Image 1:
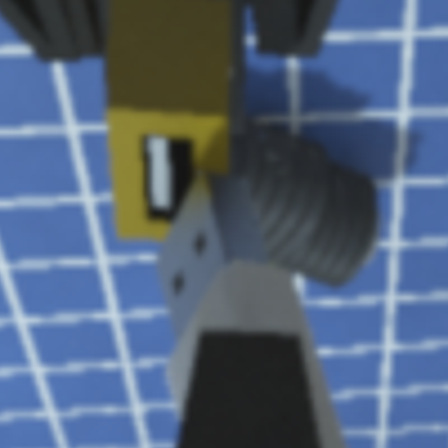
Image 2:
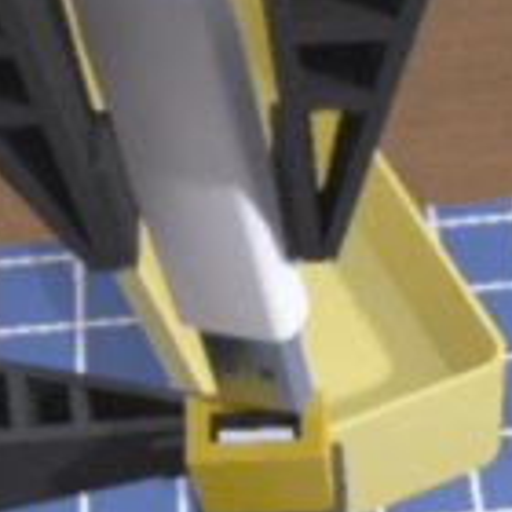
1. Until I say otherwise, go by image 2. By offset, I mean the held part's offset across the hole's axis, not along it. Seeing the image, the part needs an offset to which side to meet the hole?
The left
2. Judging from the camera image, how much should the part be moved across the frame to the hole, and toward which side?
2.3 mm toward the left
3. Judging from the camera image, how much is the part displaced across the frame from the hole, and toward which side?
2.3 mm toward the right
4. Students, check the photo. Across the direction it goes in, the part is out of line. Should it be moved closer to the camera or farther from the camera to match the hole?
Closer
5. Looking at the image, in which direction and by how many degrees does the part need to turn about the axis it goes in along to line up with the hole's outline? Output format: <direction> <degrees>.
counterclockwise 23
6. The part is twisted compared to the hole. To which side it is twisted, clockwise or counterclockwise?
Clockwise
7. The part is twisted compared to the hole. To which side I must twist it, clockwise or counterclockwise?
Counterclockwise
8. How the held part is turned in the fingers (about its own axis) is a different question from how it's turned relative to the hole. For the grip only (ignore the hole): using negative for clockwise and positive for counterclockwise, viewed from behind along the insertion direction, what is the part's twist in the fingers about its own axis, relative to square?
-24°
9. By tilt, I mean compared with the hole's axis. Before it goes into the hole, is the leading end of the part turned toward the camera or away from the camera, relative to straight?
toward
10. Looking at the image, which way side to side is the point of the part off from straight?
Right
